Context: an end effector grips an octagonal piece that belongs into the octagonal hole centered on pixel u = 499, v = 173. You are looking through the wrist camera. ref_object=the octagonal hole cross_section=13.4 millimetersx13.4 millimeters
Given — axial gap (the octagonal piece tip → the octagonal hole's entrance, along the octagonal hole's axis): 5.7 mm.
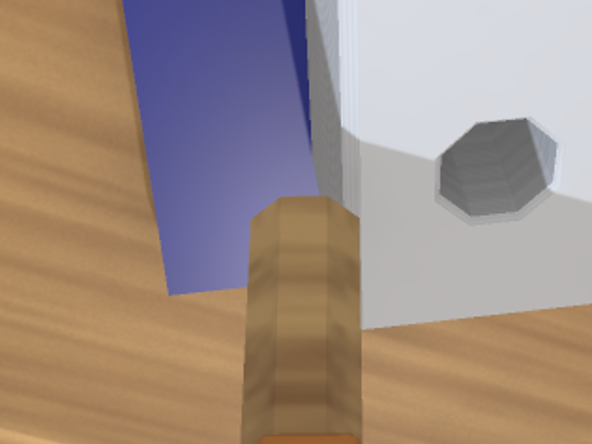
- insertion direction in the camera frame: [-0.12, -0.74, 0.66]
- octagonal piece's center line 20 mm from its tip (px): (303, 379)

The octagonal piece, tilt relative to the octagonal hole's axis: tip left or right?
right

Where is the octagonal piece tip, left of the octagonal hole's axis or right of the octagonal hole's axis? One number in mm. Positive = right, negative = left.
-22.7

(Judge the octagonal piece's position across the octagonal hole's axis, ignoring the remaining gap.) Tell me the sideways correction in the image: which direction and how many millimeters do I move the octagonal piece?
Right, 22.7 mm

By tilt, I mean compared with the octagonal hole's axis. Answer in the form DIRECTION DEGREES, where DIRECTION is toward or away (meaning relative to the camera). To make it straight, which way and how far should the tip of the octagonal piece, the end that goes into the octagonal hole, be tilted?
away 5

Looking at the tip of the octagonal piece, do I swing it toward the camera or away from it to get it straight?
Away
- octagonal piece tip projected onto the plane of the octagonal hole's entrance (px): (299, 201)
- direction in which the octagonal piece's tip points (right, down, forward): [0.01, -0.83, 0.56]
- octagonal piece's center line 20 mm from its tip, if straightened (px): (329, 361)
